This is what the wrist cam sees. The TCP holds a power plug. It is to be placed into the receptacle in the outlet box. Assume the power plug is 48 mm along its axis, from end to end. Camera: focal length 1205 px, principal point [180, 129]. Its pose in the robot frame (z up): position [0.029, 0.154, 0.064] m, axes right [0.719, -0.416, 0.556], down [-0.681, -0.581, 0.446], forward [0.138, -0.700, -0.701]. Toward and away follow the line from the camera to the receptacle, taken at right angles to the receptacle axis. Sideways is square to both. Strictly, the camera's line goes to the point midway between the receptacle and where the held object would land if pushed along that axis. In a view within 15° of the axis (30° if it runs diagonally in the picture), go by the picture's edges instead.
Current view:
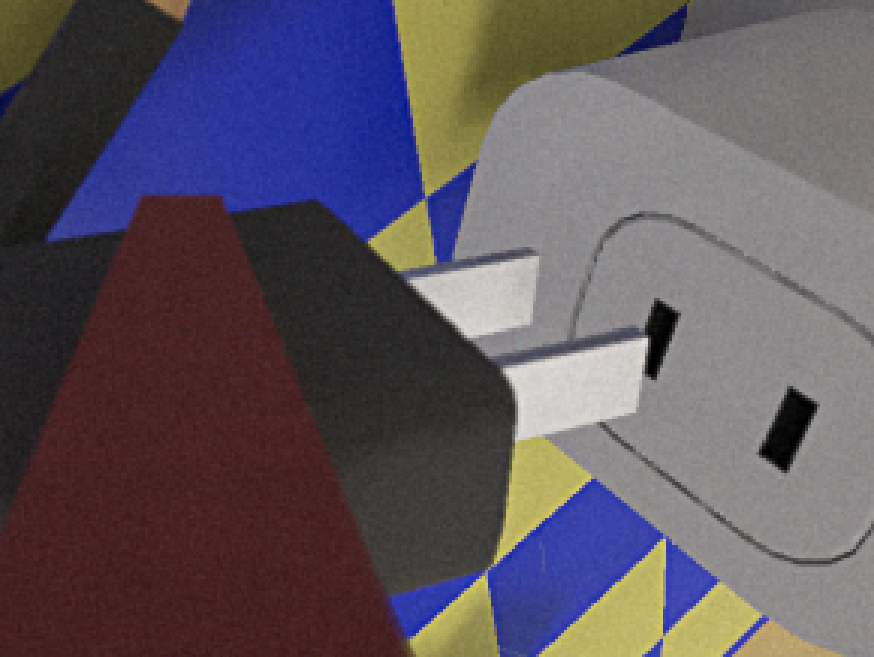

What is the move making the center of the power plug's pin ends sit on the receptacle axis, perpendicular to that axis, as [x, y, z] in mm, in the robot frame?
[-5.1, -6.6, 4.4]
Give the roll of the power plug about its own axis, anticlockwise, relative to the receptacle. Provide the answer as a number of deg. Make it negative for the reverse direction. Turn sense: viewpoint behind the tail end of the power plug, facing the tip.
8
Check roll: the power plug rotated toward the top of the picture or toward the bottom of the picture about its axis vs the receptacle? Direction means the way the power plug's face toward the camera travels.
up
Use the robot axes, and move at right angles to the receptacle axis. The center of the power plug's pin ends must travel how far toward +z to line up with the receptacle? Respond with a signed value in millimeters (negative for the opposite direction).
4.4
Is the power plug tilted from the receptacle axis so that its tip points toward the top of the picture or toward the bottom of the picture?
down
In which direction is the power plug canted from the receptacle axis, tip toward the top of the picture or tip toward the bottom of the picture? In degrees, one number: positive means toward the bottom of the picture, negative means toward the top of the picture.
10
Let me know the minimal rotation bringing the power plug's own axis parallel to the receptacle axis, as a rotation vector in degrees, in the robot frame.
[9, 11, -4]
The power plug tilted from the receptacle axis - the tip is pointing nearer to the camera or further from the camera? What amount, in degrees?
nearer, 12°
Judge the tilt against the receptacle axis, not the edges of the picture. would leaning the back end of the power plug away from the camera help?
no
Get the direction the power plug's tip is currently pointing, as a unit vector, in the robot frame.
[0.81, -0.54, 0.25]
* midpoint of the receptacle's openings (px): [718, 383]
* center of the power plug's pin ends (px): [583, 324]
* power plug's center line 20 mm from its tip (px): [346, 374]
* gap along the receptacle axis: 15.7 mm
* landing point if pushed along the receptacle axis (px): [705, 273]
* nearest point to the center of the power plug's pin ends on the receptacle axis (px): [599, 443]
